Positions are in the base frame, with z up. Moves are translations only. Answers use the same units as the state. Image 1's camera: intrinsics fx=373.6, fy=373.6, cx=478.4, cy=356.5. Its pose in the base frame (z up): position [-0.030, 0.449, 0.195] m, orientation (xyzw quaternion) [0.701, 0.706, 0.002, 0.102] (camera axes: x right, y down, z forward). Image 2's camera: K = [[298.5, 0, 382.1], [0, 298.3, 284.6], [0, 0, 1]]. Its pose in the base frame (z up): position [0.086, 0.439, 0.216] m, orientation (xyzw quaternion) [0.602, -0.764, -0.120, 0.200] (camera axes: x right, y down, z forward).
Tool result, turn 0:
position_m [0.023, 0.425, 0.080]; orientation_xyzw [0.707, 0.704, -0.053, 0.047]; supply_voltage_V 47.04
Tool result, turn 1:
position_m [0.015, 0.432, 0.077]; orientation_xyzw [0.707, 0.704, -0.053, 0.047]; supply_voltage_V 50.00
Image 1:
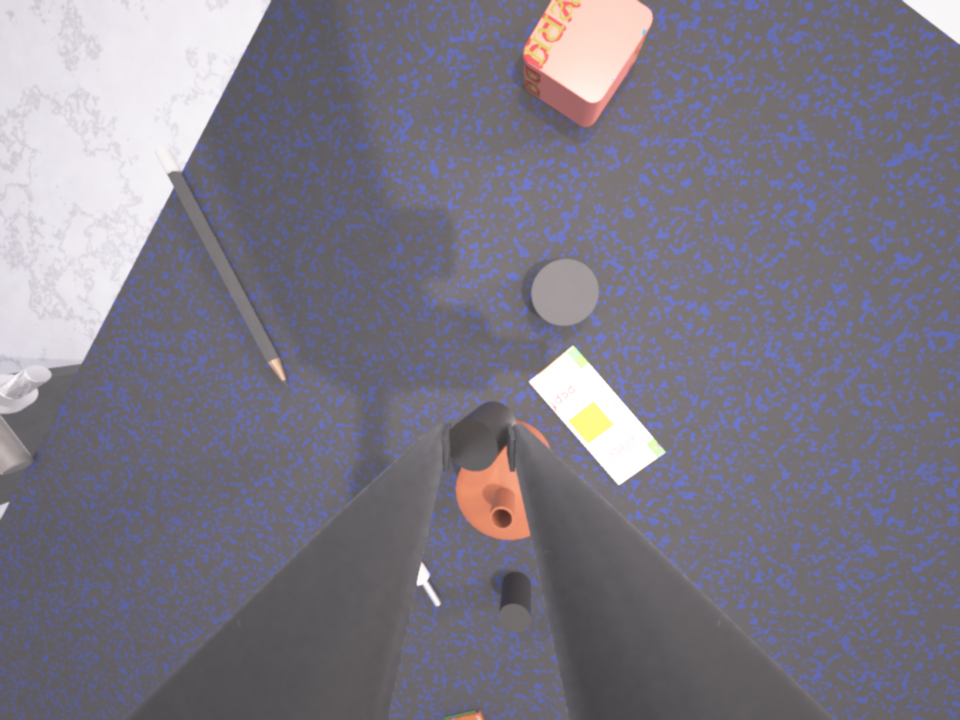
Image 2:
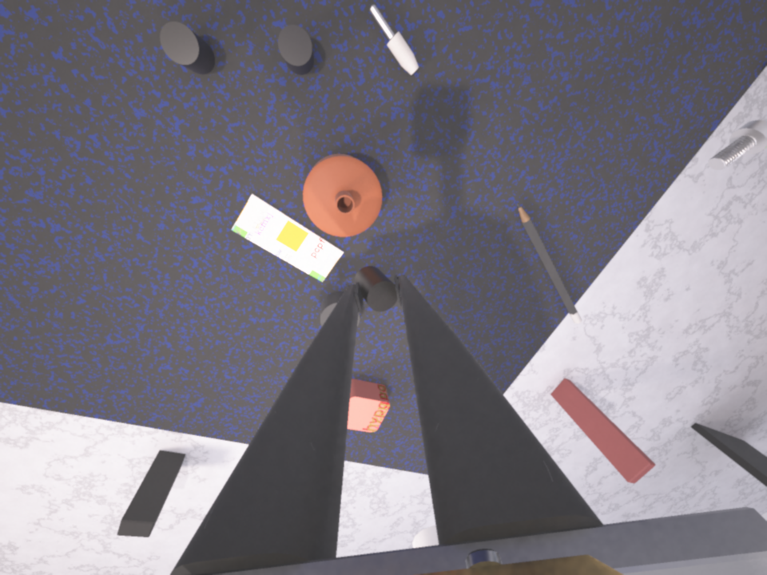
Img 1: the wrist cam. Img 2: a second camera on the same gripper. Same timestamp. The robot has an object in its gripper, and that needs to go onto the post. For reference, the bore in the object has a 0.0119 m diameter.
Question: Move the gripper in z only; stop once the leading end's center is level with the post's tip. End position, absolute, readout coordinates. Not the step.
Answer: [0.015, 0.432, 0.070]
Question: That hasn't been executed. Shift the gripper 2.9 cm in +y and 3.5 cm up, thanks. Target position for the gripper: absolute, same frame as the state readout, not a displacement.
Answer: [0.015, 0.461, 0.112]
